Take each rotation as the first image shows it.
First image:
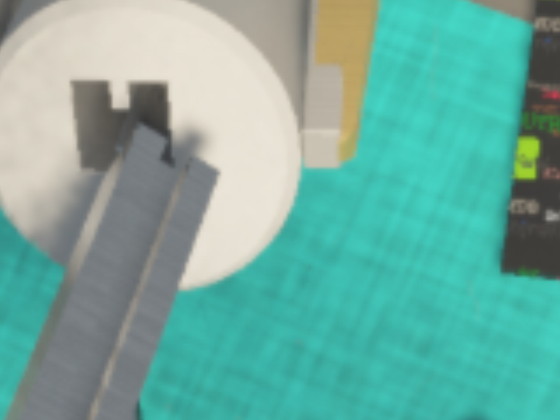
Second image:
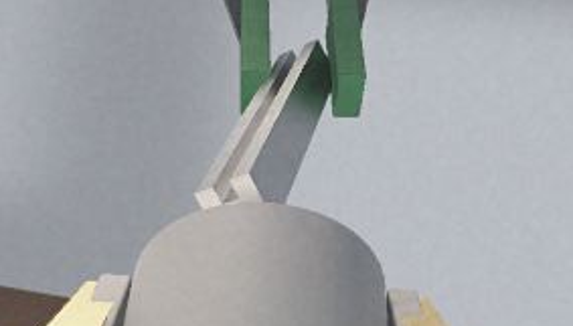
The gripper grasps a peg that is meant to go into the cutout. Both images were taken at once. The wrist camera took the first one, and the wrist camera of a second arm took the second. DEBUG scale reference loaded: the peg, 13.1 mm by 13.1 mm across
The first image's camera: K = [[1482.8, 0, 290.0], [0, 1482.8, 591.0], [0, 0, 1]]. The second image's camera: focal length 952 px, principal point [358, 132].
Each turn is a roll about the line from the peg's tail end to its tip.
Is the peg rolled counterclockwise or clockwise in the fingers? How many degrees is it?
Clockwise, 29°
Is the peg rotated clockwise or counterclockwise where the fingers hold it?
Clockwise
